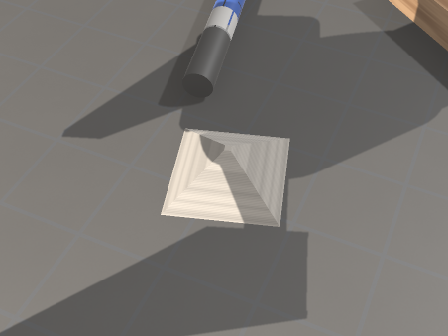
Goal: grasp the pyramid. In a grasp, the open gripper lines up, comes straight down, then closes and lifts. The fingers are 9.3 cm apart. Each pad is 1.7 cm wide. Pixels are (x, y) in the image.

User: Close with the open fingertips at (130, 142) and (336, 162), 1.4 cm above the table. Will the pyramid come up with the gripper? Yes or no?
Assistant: No
